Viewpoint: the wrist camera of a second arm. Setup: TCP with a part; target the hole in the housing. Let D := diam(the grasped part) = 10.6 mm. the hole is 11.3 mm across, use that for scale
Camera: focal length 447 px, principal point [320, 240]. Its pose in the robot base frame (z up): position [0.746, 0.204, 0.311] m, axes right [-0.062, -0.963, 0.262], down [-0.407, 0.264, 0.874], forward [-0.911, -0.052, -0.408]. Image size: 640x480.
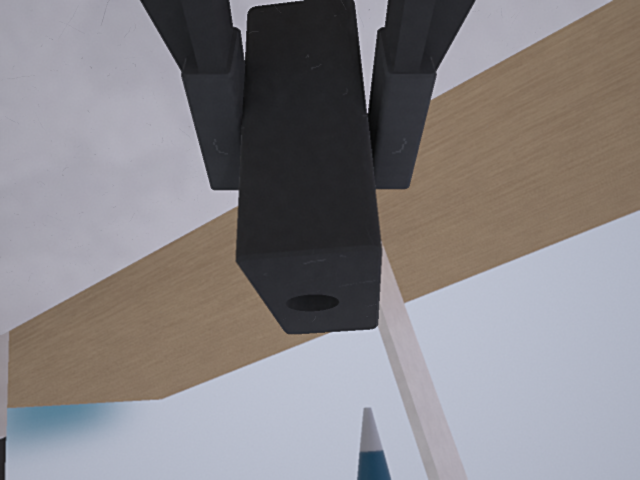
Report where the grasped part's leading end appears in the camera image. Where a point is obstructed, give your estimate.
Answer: [367, 407]
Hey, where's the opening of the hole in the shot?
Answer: [312, 303]
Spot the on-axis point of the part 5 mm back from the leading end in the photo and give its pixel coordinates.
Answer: [371, 447]
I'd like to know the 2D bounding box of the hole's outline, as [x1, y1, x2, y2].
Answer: [285, 294, 339, 311]
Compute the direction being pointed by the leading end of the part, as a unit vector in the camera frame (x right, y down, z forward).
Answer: [-0.06, -0.92, 0.40]
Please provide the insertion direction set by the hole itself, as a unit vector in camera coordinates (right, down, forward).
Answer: [-0.04, -0.90, 0.44]
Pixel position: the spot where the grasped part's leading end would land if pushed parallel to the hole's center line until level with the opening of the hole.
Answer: [354, 254]
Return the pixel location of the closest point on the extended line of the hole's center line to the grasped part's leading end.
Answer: [316, 422]
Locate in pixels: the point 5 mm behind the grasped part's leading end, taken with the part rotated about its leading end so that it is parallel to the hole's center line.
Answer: [370, 447]
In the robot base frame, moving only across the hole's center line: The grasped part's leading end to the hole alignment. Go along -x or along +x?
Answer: -x
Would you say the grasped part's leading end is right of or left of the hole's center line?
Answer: right
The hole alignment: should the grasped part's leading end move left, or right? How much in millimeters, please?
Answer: 8.2 mm left
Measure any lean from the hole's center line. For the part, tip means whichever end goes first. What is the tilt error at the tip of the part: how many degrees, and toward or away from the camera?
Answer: 2.7° toward the camera
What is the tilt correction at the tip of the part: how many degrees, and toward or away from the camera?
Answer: 2.7° away from the camera
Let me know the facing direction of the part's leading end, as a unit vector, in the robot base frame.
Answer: [0.01, -0.21, -0.98]
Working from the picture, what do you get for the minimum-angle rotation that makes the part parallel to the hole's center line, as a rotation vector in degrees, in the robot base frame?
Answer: [-1, 3, -1]
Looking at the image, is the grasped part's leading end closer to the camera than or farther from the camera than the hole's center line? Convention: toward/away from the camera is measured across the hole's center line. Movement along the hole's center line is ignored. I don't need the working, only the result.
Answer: closer
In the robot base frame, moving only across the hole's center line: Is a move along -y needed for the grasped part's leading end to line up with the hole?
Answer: no
